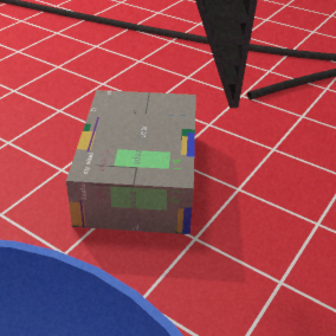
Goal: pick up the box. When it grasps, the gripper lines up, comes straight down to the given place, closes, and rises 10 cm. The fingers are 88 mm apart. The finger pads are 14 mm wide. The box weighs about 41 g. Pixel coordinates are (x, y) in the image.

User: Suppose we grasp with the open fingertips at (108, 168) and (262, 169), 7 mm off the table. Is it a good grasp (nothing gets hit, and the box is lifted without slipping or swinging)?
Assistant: No.
